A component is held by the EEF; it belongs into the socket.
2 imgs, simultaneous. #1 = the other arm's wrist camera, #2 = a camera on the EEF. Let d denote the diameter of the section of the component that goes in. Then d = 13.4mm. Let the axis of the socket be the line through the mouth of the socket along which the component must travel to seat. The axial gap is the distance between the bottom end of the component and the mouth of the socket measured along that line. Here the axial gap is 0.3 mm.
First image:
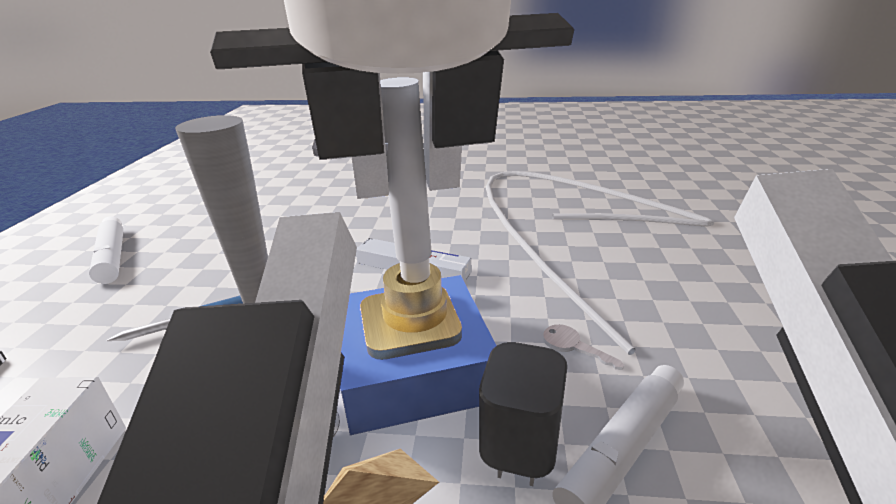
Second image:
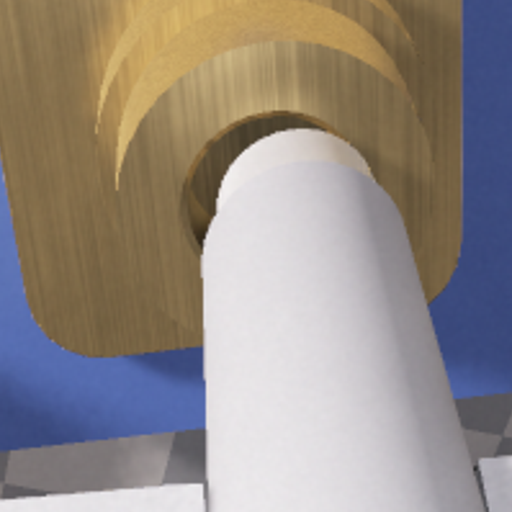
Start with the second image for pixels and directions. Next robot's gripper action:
Shift the component 1.8 mm left. Then guide it straight in.
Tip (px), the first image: [416, 274]
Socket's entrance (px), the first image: [412, 275]
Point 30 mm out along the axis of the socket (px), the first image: [407, 216]
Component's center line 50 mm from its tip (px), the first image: [405, 172]
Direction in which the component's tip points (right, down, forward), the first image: [0.05, 0.85, 0.52]
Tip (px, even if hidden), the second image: [295, 204]
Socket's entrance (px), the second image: [273, 204]
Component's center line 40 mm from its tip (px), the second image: [332, 450]
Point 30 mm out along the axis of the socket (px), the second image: [302, 369]
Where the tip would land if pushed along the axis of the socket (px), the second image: [295, 203]
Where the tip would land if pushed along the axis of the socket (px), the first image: [416, 275]
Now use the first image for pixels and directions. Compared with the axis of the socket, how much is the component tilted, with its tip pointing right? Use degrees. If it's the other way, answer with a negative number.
1.0
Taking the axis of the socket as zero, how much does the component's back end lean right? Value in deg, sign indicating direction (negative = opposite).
-1.0
